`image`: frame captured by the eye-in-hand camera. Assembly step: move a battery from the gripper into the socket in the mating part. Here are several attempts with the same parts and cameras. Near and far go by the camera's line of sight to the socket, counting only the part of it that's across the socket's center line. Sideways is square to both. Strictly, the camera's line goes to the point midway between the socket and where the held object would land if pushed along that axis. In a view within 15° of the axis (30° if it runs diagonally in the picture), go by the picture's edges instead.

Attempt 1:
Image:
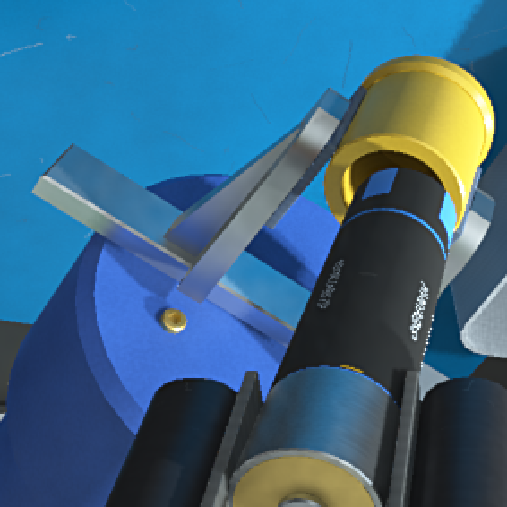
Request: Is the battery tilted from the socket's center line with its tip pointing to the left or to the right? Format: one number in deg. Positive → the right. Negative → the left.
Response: -1
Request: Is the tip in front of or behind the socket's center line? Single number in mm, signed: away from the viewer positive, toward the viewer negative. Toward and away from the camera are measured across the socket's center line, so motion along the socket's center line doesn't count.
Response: 0
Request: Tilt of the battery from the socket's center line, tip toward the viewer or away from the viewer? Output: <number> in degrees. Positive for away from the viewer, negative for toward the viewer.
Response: 5
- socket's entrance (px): [393, 196]

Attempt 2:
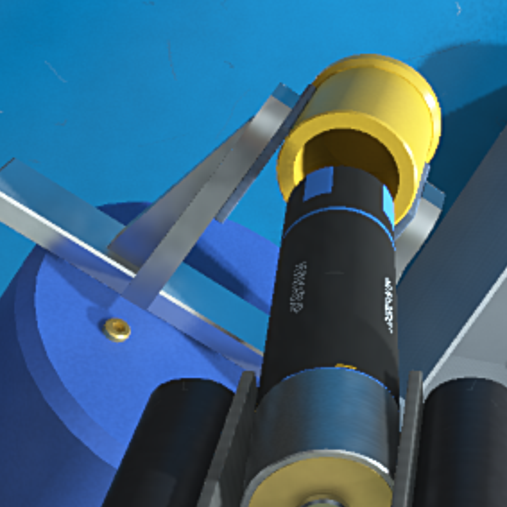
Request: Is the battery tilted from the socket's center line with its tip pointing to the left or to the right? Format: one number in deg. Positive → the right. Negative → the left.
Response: -10
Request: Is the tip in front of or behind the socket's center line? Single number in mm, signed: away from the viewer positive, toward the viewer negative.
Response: 3
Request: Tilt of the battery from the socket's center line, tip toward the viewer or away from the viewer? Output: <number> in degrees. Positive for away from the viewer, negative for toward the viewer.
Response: 0
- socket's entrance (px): [346, 176]

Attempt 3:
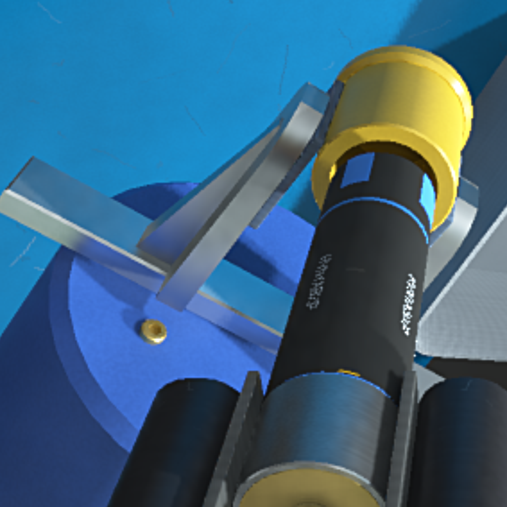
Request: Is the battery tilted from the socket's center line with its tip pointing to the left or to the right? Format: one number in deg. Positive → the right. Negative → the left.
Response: 0
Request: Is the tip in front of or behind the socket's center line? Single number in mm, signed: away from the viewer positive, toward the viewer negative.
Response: 0
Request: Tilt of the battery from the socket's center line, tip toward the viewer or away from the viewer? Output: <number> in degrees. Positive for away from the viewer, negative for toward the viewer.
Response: 0
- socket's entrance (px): [383, 186]

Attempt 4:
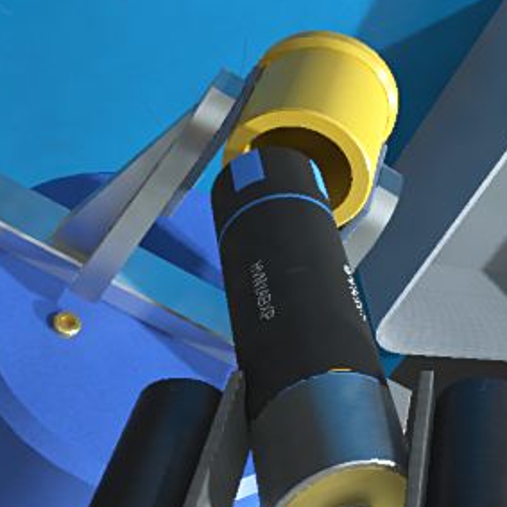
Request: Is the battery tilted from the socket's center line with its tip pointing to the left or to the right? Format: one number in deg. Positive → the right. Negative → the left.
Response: -20
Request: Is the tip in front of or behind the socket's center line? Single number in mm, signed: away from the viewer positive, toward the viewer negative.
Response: 3
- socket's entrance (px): [296, 174]

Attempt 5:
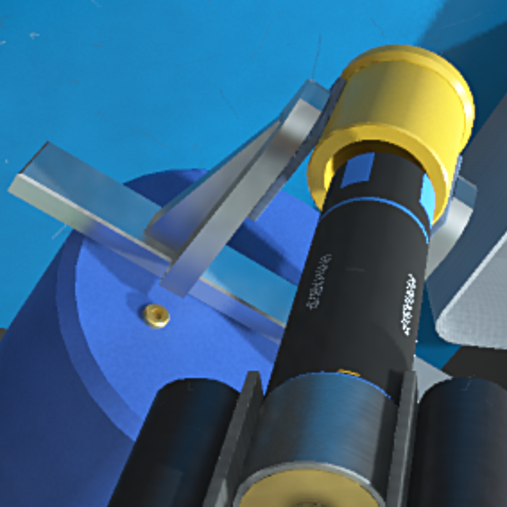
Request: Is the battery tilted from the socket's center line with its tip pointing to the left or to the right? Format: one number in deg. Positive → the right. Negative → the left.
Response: -3
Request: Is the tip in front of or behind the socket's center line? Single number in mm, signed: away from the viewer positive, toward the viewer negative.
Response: -2
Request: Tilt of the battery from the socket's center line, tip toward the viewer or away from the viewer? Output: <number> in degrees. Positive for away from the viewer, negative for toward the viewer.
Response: 2
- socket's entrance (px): [377, 185]

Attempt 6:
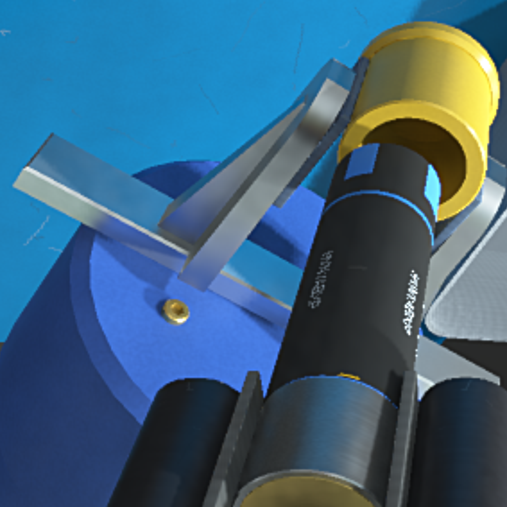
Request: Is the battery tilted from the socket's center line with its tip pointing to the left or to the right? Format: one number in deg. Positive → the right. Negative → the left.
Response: 0
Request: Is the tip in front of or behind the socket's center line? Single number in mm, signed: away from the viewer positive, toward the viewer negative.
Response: 4
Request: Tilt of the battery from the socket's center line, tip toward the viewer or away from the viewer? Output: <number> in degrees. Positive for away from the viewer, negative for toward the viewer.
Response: -2
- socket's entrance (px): [411, 165]

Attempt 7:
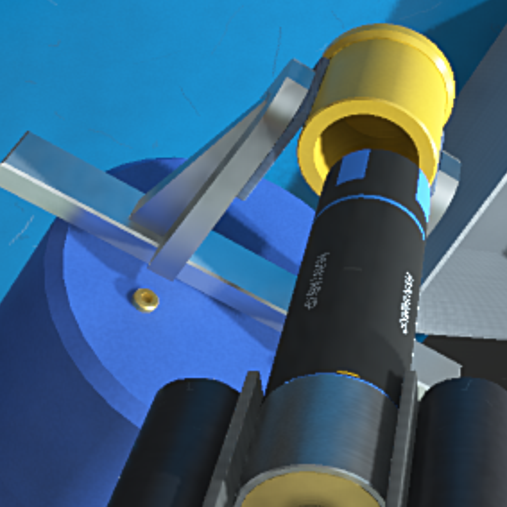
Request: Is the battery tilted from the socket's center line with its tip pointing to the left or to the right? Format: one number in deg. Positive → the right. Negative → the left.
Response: -1
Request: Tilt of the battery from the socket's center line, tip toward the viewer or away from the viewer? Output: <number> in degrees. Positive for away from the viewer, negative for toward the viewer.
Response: 0
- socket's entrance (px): [366, 159]
